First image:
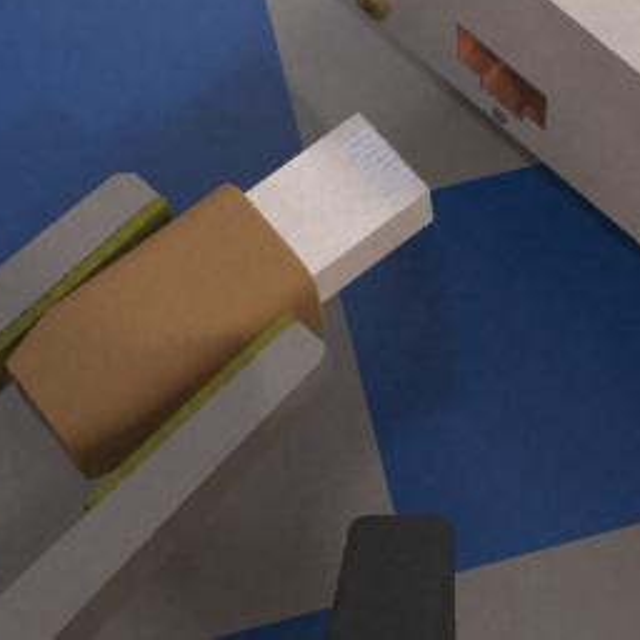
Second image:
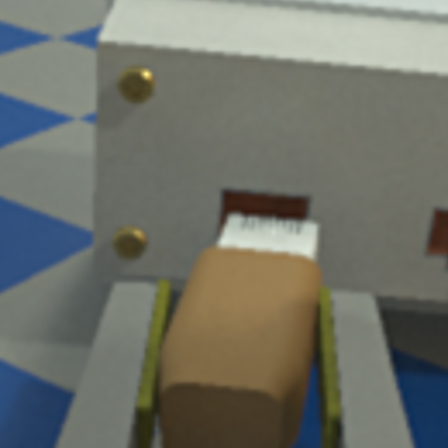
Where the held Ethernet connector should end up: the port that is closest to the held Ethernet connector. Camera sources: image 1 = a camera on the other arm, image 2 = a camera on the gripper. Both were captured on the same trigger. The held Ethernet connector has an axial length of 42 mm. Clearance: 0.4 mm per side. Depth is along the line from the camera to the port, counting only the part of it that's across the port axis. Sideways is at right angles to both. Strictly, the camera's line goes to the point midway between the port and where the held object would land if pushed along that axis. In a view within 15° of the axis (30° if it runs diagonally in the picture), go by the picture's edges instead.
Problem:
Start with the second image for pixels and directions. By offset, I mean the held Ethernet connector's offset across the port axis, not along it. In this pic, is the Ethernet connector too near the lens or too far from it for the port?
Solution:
Too near
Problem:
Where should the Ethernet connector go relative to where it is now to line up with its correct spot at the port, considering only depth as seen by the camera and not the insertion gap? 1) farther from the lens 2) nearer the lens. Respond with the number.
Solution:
1
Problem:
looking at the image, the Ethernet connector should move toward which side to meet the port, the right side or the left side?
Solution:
the left side
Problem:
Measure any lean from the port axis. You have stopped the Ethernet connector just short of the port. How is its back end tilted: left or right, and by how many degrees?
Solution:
Left, 7.1°
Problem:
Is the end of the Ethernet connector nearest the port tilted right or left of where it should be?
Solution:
right
